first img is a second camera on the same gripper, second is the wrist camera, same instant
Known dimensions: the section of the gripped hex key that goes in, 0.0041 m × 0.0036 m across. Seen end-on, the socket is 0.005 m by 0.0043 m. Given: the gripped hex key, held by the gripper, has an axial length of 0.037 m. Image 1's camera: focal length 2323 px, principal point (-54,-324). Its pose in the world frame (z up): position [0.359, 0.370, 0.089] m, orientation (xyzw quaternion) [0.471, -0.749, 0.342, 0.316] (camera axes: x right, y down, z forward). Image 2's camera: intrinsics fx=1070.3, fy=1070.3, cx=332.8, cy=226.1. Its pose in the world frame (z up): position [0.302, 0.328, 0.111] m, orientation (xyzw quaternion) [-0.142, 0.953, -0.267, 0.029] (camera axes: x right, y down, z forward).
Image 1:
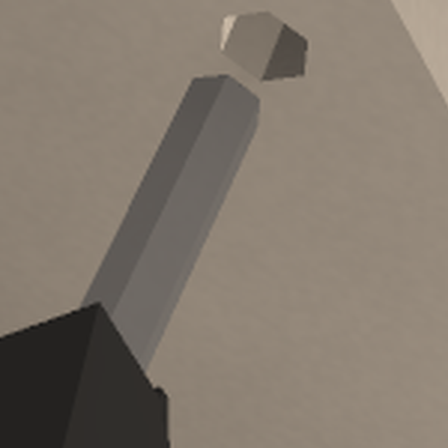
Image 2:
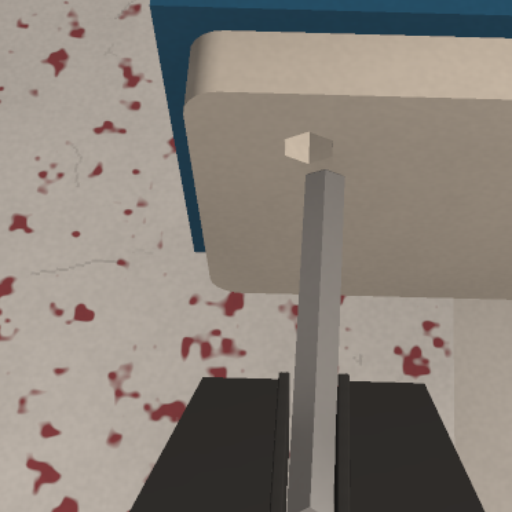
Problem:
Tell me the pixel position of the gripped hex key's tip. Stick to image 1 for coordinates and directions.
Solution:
(226,99)
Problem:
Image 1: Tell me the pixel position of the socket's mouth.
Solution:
(263,46)
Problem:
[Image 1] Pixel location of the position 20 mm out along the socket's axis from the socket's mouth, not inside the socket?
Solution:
(138,353)
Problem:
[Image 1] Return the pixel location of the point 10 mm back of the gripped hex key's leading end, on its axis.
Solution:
(158,243)
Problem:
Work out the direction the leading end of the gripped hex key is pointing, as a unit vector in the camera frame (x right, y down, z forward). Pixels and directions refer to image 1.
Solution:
[0.41, -0.55, 0.73]
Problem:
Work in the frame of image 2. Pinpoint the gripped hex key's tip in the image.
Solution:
(325,179)
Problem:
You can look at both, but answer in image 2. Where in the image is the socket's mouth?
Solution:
(308,148)
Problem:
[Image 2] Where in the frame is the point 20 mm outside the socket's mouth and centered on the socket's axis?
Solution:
(301,350)
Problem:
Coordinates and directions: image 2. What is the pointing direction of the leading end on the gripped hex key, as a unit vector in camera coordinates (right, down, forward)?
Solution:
[0.03, -0.87, 0.49]
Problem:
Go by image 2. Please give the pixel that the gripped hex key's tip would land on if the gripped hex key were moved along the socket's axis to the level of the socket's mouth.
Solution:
(325,163)
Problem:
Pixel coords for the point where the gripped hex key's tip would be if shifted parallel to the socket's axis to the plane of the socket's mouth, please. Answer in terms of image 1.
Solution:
(237,74)
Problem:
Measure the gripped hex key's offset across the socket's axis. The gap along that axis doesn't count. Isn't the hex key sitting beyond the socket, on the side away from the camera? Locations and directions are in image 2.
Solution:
Yes
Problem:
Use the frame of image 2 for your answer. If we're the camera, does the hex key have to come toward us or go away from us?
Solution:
toward us
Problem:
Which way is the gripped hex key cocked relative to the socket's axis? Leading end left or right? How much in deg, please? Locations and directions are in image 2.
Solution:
1 deg right
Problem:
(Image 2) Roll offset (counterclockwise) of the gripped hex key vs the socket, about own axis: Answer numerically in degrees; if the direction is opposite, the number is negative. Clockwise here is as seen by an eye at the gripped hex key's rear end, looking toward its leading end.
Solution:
0
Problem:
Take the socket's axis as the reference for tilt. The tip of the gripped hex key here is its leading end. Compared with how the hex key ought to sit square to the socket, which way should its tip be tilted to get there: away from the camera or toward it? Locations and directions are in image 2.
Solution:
Away from the camera
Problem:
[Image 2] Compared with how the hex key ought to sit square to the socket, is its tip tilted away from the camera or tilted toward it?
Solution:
Toward it
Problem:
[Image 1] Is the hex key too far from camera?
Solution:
Yes
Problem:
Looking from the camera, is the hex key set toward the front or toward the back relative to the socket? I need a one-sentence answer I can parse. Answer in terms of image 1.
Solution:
It is set toward the back.
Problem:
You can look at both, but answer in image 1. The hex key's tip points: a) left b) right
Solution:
b
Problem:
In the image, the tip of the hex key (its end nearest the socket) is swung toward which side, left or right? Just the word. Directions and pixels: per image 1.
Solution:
right
